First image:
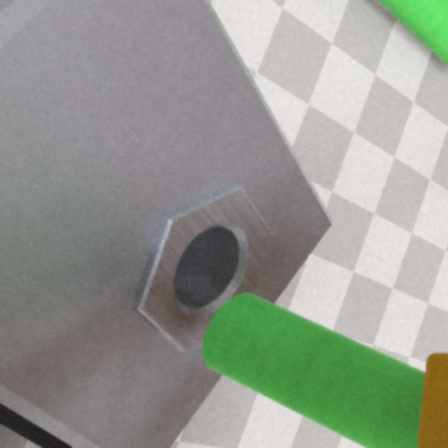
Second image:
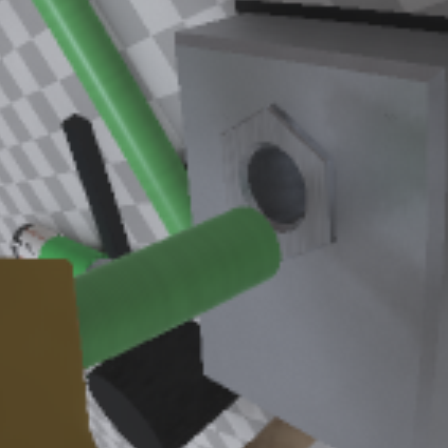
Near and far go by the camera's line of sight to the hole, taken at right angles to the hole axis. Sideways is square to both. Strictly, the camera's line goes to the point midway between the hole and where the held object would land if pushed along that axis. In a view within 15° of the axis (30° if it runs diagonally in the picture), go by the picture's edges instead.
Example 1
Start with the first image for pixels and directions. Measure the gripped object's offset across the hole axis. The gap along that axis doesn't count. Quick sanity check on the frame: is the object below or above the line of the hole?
Below
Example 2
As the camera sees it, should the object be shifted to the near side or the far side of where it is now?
the far side
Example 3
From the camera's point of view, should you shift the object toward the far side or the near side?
The far side
